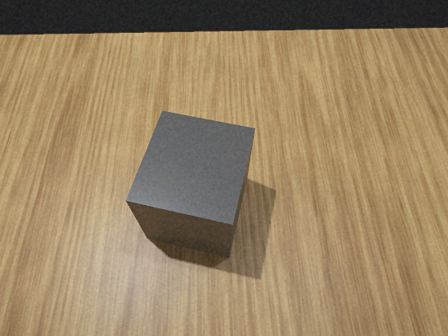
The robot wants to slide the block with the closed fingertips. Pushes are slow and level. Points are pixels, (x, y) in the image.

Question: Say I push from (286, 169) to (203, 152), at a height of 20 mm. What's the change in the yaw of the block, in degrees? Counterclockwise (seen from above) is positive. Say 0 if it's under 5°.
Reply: 55
